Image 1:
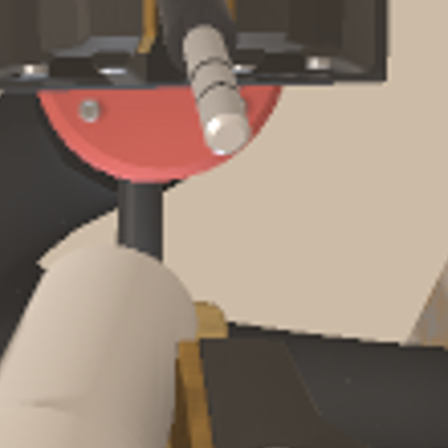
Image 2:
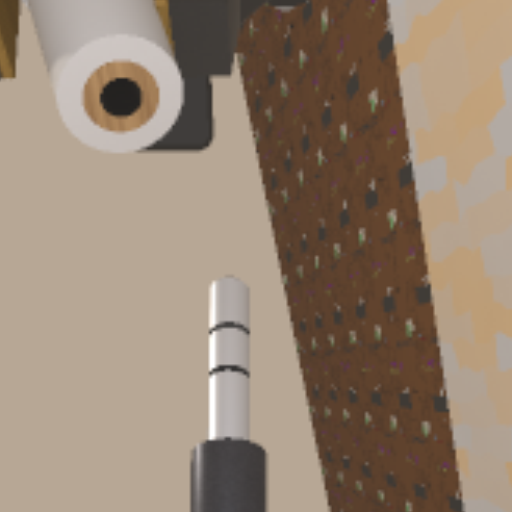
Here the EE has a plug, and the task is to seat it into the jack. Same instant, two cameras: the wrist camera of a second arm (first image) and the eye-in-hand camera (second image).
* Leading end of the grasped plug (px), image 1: [228, 137]
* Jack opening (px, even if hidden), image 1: [115, 316]
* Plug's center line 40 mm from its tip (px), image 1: [195, 16]
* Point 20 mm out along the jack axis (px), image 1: [147, 232]
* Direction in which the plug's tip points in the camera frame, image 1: [0.07, 0.69, -0.72]
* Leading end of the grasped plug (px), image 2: [230, 285]
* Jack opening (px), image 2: [121, 97]
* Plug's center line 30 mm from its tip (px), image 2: [229, 455]
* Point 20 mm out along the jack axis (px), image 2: [152, 193]
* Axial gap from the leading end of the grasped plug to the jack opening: 31.8 mm
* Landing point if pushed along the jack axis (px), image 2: [179, 139]
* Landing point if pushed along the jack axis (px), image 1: [190, 260]

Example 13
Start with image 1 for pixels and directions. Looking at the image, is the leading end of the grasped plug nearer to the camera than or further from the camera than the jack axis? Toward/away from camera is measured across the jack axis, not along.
Nearer

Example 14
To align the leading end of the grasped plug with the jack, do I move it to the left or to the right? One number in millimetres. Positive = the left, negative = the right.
6.2

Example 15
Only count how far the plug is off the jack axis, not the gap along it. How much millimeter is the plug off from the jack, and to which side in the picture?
6.2 mm to the right
